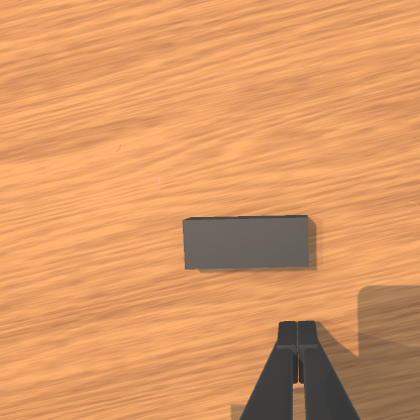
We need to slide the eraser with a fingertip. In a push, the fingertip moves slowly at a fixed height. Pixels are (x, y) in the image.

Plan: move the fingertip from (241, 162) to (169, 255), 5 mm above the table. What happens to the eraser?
It slides, and turns counterclockwise by about 30° (seen from above).

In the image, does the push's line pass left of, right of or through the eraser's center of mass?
Left of it
